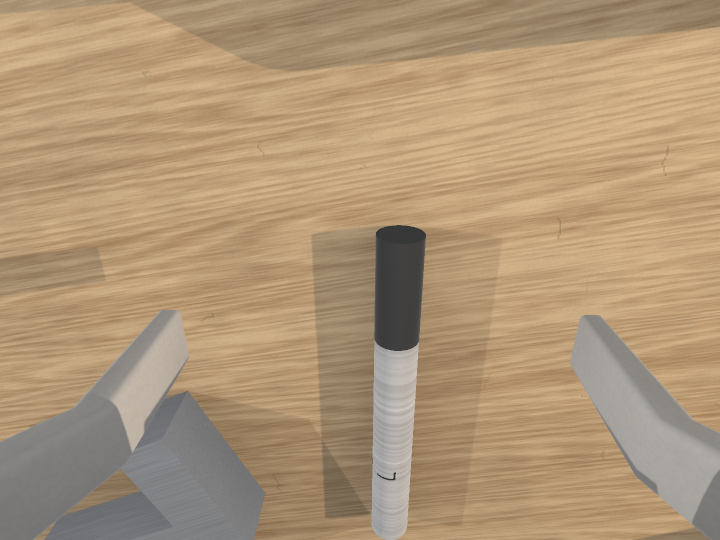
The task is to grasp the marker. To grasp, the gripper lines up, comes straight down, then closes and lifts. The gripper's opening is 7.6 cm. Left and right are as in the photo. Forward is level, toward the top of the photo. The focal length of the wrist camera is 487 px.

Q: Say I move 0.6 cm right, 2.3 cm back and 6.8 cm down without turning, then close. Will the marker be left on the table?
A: No.
